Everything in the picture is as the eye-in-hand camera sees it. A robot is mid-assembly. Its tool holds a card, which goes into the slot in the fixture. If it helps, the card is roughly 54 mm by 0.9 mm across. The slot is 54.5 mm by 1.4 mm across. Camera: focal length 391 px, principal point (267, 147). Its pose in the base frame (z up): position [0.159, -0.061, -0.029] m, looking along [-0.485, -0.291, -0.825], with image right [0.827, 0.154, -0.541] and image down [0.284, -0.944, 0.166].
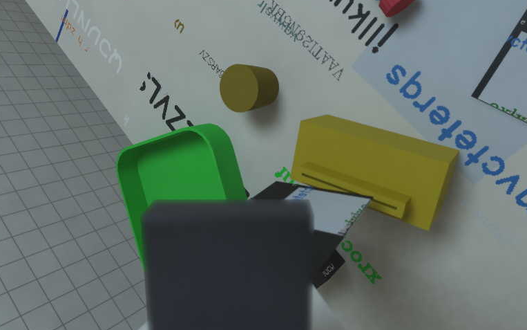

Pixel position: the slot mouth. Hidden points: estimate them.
(346, 190)
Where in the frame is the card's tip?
(321, 188)
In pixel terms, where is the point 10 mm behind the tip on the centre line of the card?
(314, 196)
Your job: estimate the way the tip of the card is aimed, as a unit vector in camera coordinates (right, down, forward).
[0.50, -0.27, 0.82]
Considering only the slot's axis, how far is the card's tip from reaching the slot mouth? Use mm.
11.3 mm
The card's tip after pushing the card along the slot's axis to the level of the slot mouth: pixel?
(330, 183)
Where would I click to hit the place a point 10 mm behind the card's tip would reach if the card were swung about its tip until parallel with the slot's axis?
(313, 194)
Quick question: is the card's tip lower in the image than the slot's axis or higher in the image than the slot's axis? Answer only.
Higher
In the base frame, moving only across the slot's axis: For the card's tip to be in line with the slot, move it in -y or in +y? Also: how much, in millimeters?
-y, 0.5 mm
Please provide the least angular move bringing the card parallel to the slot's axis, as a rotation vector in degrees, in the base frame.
[-5, -3, 0]
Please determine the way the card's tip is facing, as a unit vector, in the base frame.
[-0.06, 0.09, -0.99]
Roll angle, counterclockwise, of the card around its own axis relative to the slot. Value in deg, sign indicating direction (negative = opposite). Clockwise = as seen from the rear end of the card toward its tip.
11
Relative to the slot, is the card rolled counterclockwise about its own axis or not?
Yes
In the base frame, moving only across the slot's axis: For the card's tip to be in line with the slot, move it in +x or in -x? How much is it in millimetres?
+x, 9.4 mm
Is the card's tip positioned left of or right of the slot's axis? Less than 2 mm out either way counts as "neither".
Left
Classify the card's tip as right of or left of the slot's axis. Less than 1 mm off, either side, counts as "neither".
Left
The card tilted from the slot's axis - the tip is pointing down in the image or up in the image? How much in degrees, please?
Up, 6°
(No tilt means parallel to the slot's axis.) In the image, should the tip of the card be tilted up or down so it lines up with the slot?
down
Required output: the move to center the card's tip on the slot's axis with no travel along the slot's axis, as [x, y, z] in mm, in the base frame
[9.4, -0.5, 0.0]
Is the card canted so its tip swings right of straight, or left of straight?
Left
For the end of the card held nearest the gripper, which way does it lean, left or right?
right
